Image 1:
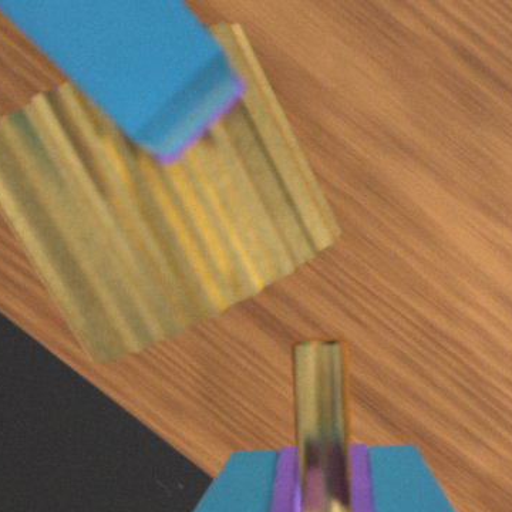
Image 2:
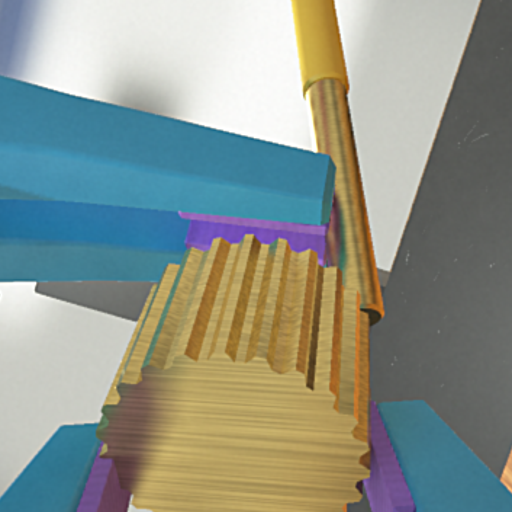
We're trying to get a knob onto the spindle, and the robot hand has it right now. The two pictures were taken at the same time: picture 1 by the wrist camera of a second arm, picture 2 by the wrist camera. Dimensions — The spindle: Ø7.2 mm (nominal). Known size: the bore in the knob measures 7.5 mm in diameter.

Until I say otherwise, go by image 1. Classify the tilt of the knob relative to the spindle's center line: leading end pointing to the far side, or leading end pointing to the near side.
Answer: Far side

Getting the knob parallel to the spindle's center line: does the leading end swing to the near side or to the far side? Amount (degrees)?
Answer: 8° to the near side

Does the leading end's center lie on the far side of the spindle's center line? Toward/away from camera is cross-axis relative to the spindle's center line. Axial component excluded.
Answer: No

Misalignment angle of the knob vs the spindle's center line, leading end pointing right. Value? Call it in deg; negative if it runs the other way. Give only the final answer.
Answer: 25

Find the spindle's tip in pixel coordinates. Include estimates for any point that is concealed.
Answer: [319, 339]

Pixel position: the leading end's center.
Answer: [217, 293]

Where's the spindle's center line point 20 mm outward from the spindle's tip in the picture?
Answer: [312, 179]

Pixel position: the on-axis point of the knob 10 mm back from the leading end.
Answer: [171, 207]

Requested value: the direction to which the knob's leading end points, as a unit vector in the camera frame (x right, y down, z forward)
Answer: [0.44, 0.87, 0.24]

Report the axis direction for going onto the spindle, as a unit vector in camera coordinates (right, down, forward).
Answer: [0.04, 1.00, 0.09]

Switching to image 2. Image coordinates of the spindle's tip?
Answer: [360, 318]

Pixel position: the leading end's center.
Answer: [256, 332]

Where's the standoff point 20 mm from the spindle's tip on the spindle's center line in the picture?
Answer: [379, 450]

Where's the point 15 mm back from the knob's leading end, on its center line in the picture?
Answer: [240, 413]

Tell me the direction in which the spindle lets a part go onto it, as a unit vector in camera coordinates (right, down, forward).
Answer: [-0.06, -0.86, 0.51]

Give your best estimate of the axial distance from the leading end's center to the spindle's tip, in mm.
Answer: 6.5

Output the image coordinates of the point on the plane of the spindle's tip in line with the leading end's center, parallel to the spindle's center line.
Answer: [253, 289]

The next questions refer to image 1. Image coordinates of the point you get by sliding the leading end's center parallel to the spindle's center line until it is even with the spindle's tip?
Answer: [221, 354]
